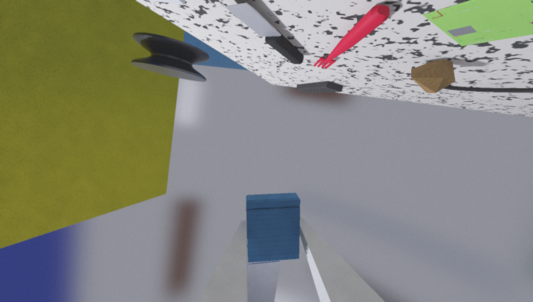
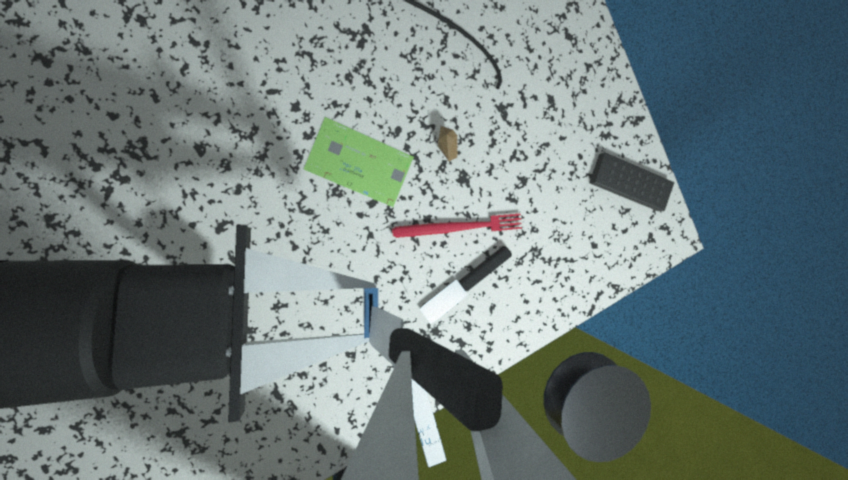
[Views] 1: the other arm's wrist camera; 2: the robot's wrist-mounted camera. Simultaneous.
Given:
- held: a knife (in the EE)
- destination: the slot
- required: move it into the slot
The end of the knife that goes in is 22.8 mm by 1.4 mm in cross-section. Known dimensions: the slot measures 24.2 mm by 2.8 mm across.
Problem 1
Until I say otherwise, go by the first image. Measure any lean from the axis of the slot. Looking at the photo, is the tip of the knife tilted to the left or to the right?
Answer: To the right.
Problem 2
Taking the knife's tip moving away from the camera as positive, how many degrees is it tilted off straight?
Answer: -13°
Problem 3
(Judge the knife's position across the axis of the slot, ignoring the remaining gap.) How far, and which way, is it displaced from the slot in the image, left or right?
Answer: 6.4 mm left
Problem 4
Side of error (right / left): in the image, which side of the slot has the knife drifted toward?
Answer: Left
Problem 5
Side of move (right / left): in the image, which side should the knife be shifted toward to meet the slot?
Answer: Right
